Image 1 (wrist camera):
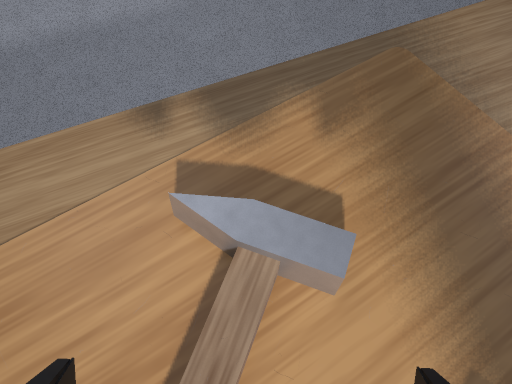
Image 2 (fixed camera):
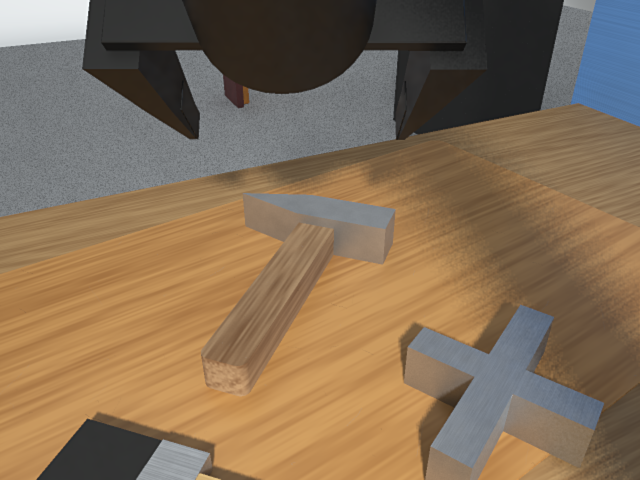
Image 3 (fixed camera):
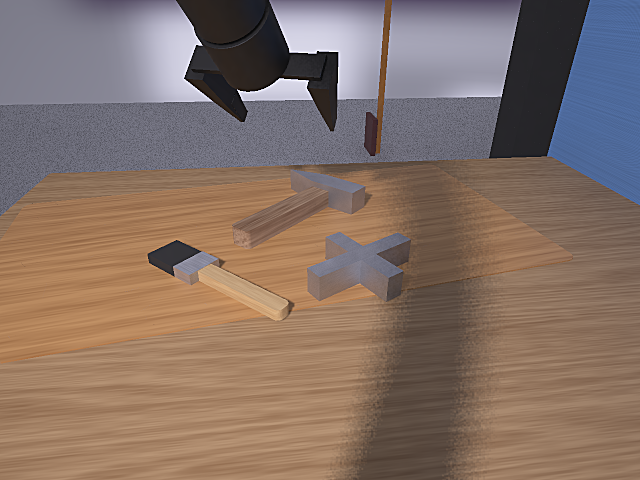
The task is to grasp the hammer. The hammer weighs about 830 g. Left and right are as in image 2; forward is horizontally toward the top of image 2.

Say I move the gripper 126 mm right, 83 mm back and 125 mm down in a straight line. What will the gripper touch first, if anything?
The cross-shaped solid steel block
